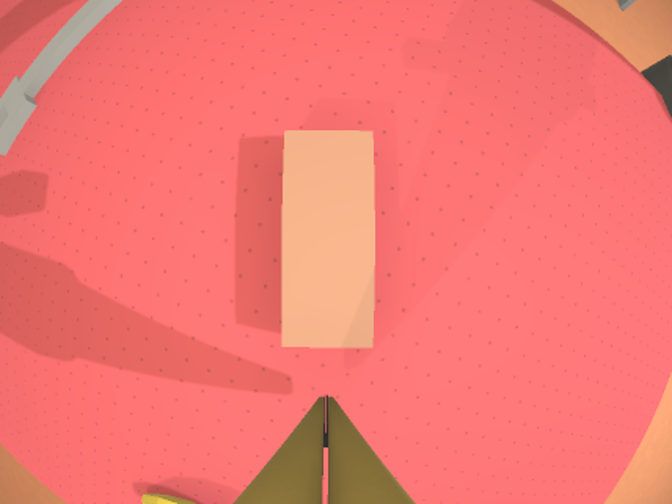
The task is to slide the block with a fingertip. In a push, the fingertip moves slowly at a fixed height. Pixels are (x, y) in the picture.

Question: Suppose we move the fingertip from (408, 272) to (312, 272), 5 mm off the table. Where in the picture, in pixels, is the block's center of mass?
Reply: (328, 237)

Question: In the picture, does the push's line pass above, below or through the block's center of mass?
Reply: Below it

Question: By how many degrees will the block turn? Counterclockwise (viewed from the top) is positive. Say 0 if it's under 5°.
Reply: -30
